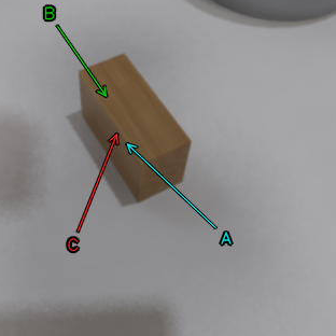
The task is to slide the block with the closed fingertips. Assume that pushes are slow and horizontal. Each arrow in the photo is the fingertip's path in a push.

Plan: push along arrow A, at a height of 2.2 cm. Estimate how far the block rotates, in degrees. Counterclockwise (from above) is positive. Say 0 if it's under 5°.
-23
